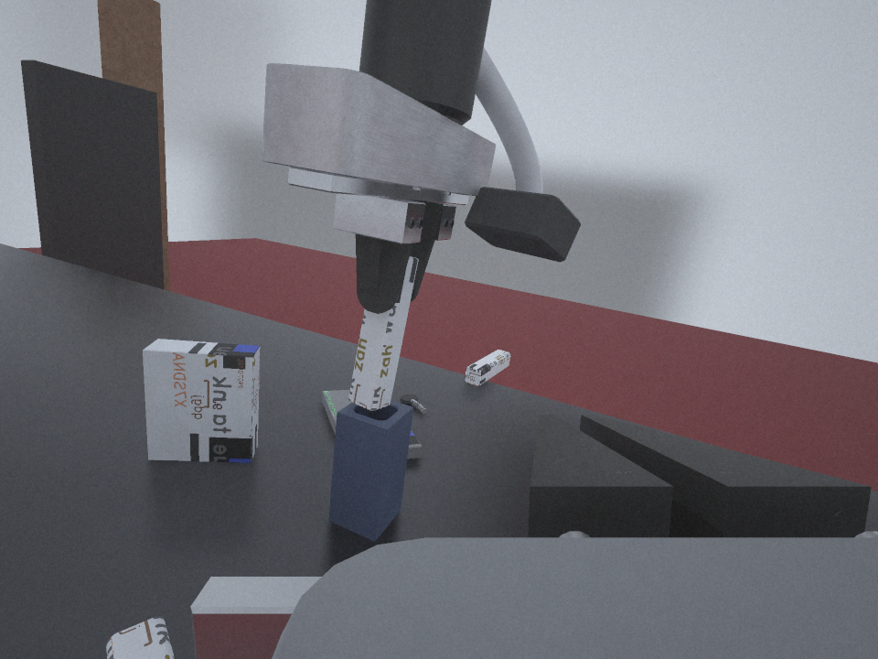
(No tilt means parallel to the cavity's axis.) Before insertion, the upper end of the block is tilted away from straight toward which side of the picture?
Right
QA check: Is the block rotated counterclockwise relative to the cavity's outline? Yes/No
No
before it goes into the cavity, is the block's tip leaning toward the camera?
yes
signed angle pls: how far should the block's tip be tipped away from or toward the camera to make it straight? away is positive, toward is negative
+5°
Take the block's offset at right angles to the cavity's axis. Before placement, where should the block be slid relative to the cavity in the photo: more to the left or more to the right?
It should be slid more to the right.
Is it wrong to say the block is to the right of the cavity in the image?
Yes
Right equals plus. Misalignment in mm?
-4.0 mm
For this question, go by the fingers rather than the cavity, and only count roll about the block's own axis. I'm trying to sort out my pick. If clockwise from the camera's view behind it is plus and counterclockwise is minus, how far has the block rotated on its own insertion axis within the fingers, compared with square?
8°
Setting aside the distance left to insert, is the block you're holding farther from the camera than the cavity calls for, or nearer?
Farther
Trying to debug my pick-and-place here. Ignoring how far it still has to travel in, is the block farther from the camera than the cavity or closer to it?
Farther
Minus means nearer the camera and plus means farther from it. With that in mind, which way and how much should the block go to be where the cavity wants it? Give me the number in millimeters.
-2.4 mm
